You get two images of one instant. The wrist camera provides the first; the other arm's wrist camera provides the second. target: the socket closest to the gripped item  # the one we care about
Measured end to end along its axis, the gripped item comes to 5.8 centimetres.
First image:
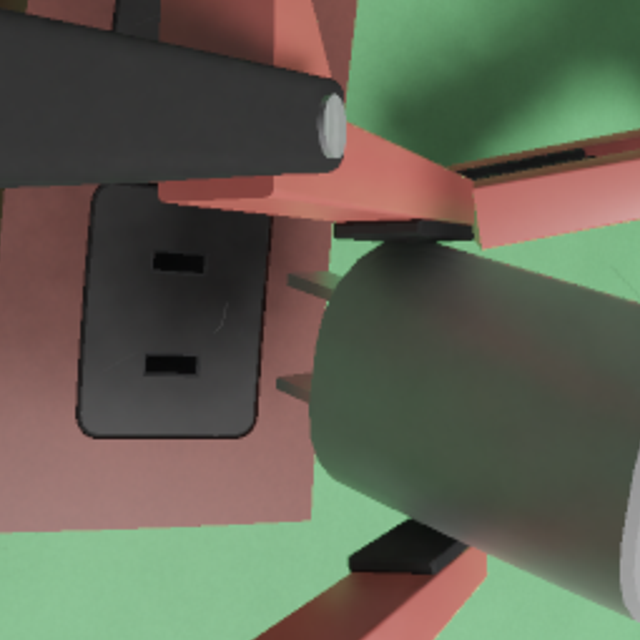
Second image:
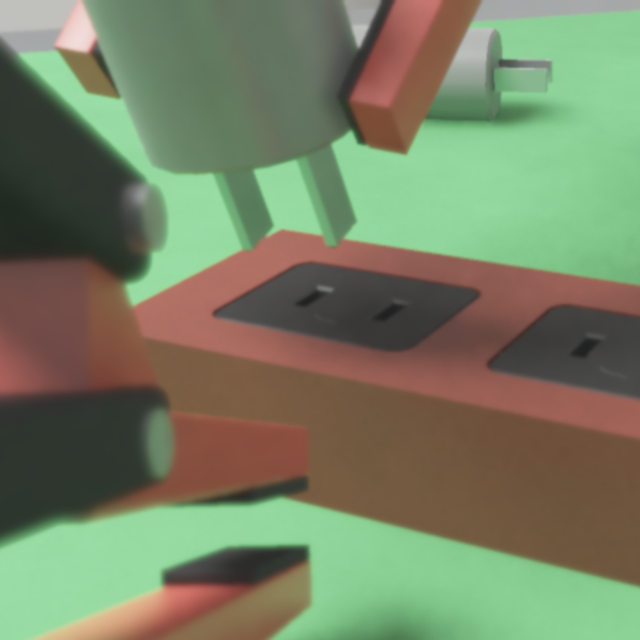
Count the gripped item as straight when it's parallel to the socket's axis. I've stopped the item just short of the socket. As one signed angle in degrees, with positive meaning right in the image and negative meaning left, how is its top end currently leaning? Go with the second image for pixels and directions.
-14°

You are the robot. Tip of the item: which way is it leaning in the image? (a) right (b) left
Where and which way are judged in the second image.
a

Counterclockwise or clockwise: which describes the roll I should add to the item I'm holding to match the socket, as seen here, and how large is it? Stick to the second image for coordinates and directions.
Clockwise, 4°.

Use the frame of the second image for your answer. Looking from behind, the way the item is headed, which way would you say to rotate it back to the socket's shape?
Clockwise.

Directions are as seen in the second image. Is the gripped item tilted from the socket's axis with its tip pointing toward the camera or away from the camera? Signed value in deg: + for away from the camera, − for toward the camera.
6

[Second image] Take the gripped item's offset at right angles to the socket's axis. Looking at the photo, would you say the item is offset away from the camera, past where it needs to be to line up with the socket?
No

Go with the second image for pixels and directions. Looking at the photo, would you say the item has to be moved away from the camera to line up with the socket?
Yes
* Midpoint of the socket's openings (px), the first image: (176, 313)
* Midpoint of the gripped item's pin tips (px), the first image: (299, 328)
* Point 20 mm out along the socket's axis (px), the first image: (245, 331)
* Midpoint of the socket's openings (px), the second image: (349, 303)
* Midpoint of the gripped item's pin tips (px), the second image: (300, 238)
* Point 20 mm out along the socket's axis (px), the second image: (341, 164)
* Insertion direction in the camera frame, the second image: [0.00, 0.90, 0.43]
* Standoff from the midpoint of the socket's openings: 13 mm
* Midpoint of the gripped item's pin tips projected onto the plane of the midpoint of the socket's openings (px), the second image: (307, 330)
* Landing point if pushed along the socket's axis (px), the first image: (251, 318)

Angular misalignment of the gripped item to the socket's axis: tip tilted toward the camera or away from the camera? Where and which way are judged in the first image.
Toward

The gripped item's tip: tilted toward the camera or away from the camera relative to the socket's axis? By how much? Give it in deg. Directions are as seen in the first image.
Toward, 14 degrees
